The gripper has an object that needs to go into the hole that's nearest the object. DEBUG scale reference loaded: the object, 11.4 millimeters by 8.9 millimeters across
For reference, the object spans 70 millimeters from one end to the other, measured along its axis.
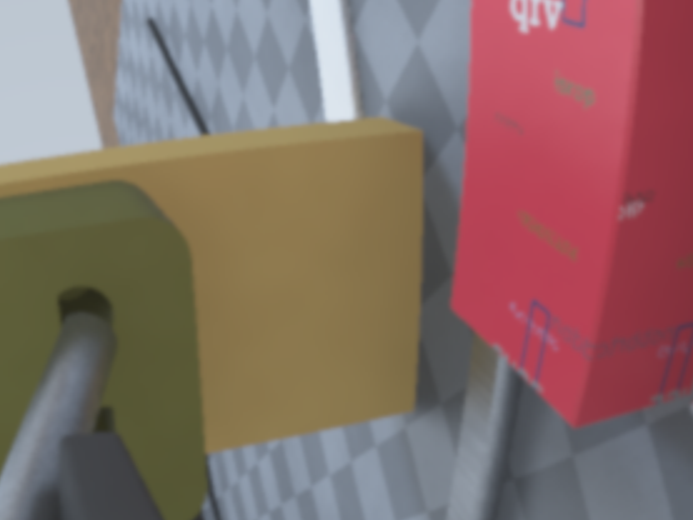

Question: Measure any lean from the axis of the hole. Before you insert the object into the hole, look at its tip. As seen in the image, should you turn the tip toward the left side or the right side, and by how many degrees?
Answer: The left side, 21.1 degrees
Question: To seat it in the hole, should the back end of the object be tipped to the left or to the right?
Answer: right
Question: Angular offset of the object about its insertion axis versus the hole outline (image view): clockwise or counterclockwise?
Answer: clockwise
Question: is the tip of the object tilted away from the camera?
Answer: no
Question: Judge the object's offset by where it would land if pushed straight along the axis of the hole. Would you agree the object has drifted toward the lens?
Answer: No
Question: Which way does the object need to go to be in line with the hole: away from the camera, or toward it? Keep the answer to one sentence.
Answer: It needs to go toward the camera.
